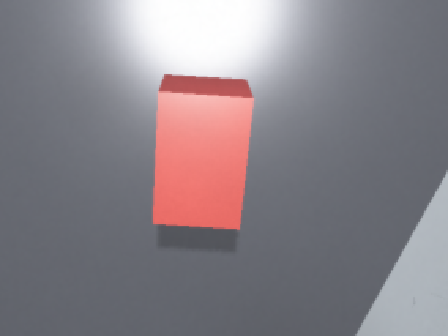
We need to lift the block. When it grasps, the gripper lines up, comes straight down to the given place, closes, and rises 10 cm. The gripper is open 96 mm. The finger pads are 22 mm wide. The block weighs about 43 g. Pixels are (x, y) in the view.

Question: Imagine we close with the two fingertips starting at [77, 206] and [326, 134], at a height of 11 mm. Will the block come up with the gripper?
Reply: Yes
